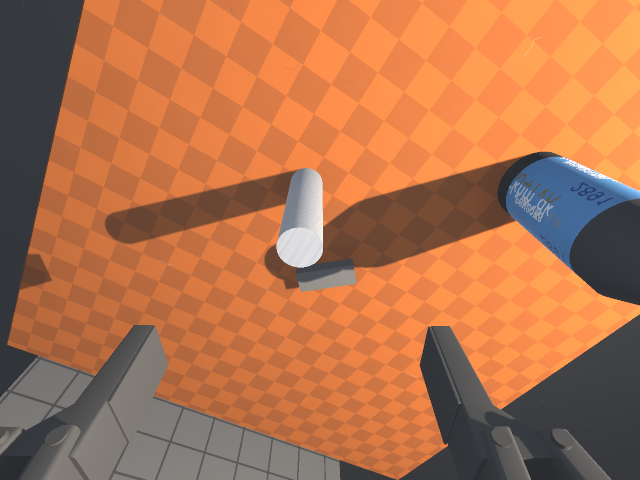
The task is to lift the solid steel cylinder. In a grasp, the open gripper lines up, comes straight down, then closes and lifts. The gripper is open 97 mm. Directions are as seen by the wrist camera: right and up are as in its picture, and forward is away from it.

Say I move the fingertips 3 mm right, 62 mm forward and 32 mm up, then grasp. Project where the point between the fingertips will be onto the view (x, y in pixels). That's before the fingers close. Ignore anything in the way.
(306, 252)

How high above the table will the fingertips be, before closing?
106 mm

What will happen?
The fingers miss it, and close on air.

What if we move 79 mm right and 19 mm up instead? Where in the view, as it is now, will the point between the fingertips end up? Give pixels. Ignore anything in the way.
(505, 293)

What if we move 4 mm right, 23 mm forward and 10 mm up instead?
(307, 306)
